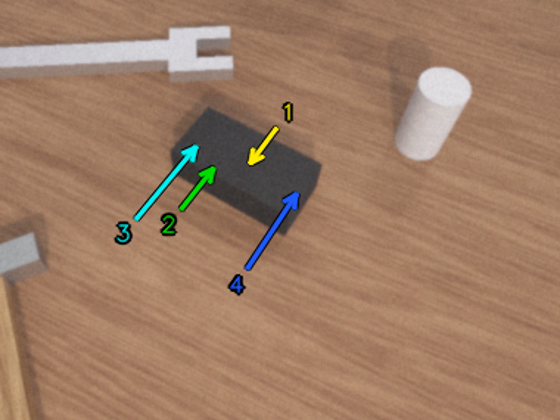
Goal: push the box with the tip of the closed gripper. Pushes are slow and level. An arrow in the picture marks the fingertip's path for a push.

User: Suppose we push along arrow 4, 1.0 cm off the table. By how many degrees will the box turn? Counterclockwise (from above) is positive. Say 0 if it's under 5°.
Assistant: 36
